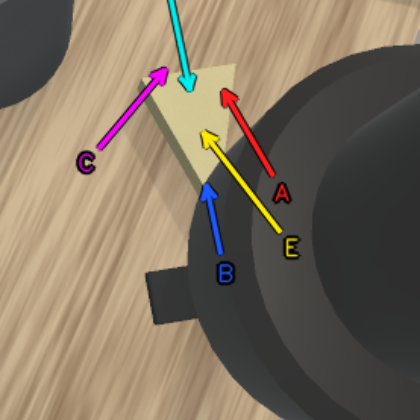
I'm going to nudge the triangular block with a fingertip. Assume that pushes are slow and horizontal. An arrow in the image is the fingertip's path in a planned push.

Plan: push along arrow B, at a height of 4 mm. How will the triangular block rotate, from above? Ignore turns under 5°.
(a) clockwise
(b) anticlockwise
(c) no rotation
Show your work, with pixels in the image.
The push goes from (220, 252) to (206, 186).
In the image, it goes mostly up.
The center of mass is at (194, 121).
The push's line passes through the center of mass.
Pushing up, through the center of mass, slides it with almost no turn.
Answer: c
